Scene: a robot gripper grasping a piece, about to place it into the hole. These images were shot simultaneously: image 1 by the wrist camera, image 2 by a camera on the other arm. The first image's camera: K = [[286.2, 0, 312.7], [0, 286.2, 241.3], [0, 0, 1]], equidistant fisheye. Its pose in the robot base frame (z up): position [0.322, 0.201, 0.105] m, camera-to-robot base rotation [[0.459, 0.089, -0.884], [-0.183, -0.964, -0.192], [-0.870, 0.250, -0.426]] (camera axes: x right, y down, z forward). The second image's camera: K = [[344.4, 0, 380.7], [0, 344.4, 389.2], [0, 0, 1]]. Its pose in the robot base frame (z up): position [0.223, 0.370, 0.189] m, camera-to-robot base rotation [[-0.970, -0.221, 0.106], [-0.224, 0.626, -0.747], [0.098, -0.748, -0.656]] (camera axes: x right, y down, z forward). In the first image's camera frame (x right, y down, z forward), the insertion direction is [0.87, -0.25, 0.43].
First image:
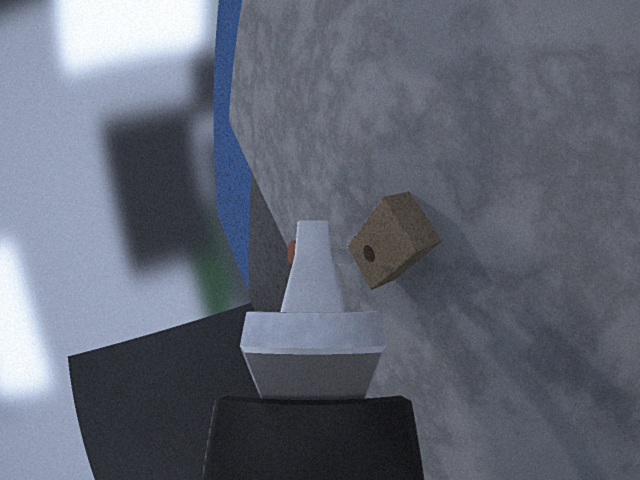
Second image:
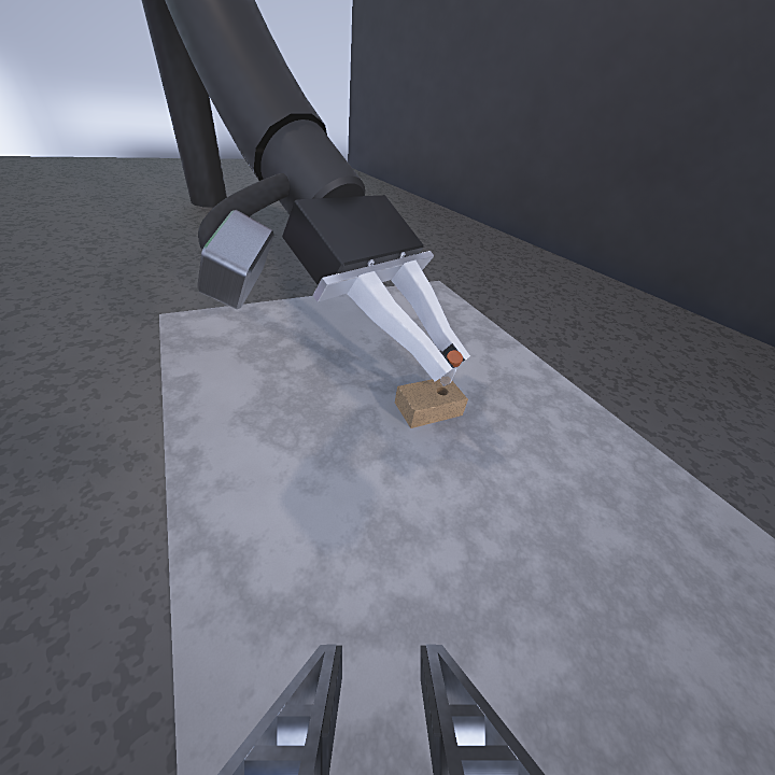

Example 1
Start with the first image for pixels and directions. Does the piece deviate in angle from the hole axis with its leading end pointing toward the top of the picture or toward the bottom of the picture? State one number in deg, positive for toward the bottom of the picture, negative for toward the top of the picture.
19
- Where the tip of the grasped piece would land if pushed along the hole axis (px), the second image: [441, 391]
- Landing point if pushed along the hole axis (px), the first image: [369, 253]
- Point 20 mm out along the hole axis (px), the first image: [337, 265]
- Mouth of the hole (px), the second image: [442, 391]
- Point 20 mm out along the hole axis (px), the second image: [448, 370]
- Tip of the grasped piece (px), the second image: [443, 385]
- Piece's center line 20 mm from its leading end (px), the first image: [325, 254]
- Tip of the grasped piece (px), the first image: [359, 257]
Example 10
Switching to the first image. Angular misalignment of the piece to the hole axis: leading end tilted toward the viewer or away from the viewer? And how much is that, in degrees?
5 degrees away
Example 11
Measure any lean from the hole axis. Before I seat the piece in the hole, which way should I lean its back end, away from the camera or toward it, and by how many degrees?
Away from the camera, by 5 degrees.
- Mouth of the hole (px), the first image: [369, 253]
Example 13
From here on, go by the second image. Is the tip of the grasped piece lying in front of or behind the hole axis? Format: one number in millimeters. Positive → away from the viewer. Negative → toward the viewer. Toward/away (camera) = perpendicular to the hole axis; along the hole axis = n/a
-0.2
